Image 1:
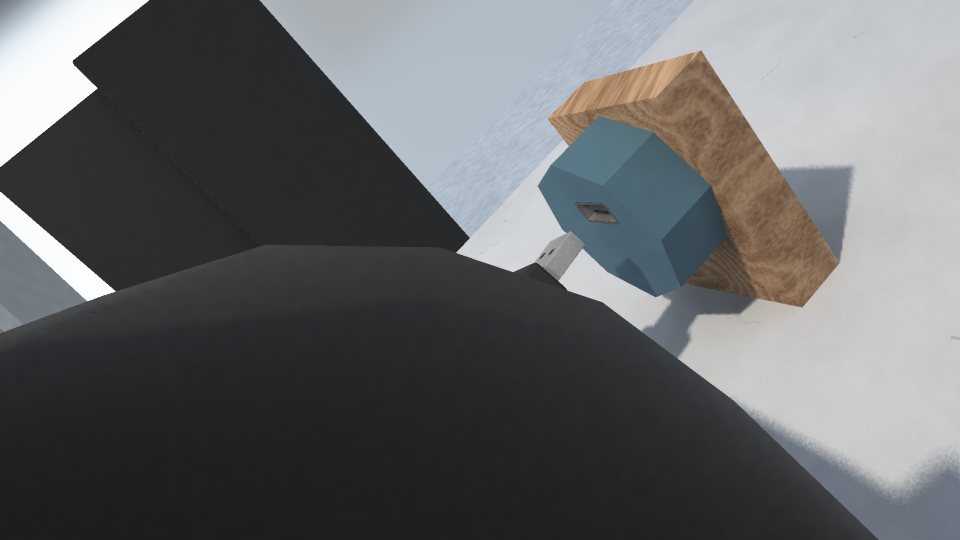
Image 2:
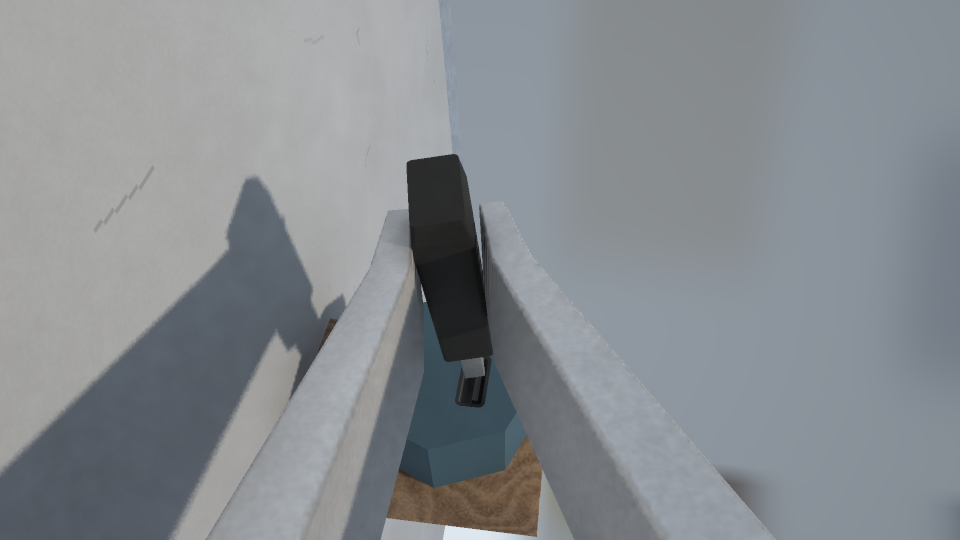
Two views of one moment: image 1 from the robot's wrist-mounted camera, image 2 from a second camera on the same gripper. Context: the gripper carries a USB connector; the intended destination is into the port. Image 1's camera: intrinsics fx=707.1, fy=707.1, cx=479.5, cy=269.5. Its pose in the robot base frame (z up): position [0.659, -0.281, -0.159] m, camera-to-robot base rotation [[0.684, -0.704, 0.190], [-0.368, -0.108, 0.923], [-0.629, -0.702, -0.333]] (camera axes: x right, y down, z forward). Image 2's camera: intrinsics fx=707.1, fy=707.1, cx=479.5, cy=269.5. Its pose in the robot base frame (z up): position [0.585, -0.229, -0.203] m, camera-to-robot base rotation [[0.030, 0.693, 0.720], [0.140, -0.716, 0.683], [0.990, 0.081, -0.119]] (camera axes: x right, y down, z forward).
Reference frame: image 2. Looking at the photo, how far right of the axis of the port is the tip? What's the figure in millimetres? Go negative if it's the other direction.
0
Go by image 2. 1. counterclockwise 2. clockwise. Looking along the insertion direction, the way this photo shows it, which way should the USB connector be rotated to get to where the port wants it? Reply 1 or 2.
2
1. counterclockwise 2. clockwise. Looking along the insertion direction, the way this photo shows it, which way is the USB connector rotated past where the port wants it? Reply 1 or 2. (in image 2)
1
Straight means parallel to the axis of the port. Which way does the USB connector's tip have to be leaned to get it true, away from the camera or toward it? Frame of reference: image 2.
Toward
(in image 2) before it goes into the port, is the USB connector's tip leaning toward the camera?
no
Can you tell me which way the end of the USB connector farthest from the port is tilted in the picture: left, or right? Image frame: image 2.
Left
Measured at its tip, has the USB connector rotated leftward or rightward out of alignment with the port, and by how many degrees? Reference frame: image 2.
Rightward, 4.6°
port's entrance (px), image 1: (596, 213)
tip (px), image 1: (567, 242)
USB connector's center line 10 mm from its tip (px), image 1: (543, 274)
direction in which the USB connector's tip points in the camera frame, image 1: [0.59, -0.75, 0.32]
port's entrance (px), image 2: (473, 380)
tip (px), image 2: (472, 353)
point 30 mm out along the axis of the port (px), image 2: (468, 291)
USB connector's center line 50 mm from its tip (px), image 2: (438, 203)
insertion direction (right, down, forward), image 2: [0.03, 0.69, 0.72]
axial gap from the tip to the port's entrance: 10 mm
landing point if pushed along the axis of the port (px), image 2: (473, 379)
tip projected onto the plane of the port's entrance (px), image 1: (595, 213)
